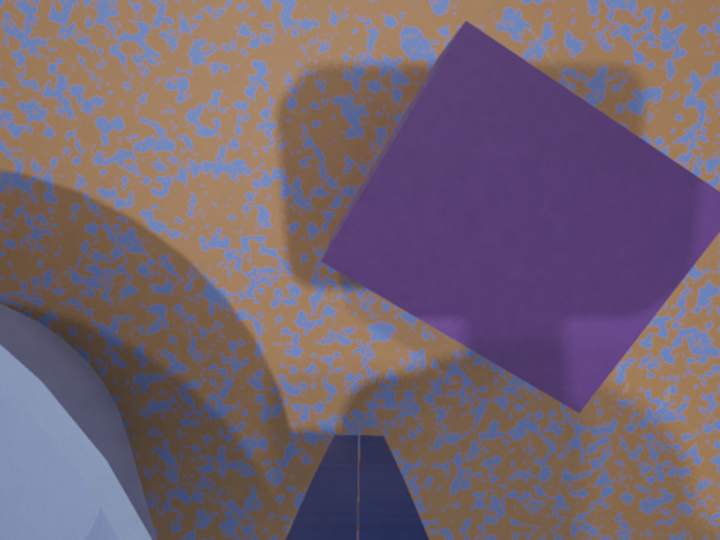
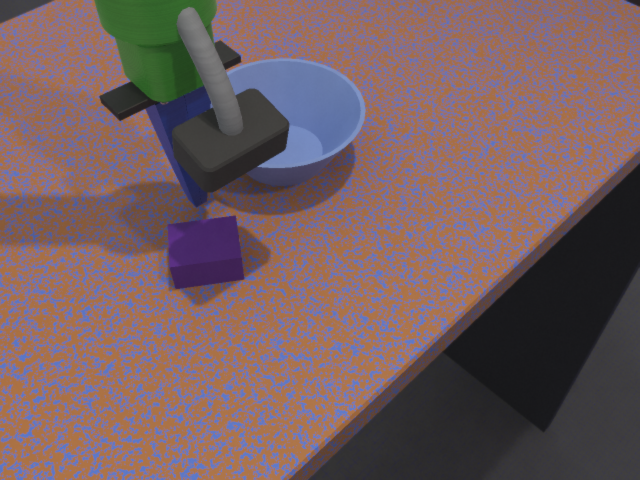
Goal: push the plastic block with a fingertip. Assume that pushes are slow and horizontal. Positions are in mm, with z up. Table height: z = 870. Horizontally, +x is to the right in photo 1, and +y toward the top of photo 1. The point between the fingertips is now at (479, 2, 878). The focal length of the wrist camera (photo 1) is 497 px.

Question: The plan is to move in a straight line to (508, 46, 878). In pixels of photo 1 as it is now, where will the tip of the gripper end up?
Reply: (520, 234)

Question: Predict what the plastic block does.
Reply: It slides, and turns counterclockwise by about 30° (seen from above).

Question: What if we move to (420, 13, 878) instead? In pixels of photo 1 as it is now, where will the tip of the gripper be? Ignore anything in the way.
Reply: (53, 402)
